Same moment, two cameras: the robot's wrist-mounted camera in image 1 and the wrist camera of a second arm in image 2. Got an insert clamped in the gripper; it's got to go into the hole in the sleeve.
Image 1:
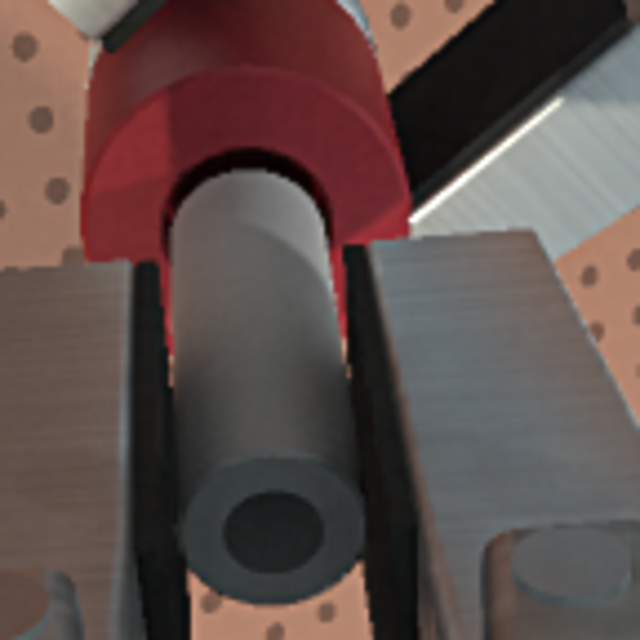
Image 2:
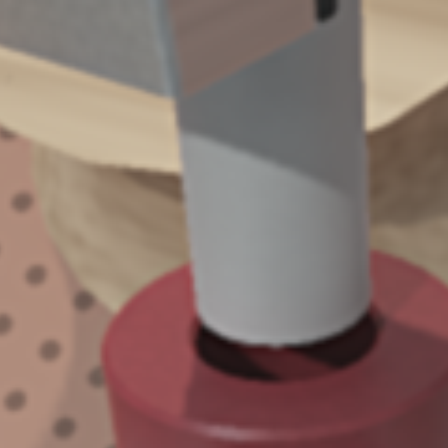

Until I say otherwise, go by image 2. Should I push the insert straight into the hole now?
Yes. It's lined up and straight, so guide it straight in.
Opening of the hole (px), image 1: (246, 228)
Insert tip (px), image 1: (247, 242)
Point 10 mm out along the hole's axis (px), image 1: (253, 305)
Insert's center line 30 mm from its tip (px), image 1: (272, 516)
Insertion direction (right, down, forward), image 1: [-0.06, -0.63, 0.78]
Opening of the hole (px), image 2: (285, 328)
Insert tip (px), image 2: (283, 298)
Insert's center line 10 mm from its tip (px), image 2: (271, 119)
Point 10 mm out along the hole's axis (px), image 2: (273, 155)
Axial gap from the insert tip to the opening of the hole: 2 mm
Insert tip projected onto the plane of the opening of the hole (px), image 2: (285, 328)
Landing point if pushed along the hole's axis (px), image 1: (246, 228)
